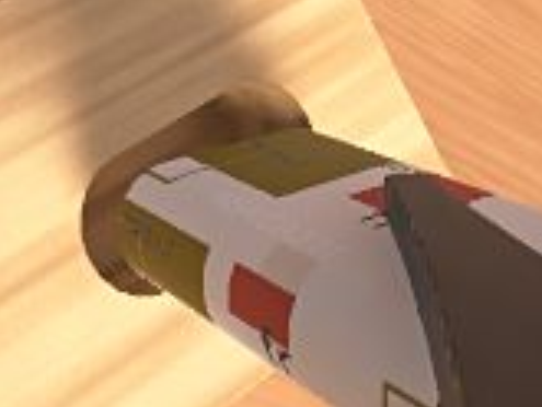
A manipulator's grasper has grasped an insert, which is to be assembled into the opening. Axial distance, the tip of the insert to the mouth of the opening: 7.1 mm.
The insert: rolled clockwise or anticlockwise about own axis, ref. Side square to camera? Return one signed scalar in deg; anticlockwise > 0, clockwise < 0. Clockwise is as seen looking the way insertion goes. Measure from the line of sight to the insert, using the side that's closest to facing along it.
34
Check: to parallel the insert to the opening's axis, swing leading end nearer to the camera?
No
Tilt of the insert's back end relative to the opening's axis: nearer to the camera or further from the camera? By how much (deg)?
8° further
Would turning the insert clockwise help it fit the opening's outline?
No.
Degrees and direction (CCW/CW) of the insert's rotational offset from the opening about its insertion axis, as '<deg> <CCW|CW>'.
15 CW
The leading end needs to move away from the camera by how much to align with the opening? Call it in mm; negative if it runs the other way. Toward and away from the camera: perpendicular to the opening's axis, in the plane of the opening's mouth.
-0.5
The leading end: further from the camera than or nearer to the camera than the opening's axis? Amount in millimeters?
0.5 mm further
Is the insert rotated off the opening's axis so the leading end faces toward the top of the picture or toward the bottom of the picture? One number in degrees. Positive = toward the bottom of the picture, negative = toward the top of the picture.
-17
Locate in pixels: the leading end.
[232, 199]
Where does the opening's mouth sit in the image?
[205, 182]
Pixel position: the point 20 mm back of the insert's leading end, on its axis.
[329, 246]
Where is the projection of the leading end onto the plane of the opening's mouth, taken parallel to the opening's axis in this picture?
[209, 200]
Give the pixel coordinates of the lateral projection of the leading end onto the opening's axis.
[228, 180]
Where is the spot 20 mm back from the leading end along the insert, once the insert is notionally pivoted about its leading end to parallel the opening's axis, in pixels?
[310, 196]
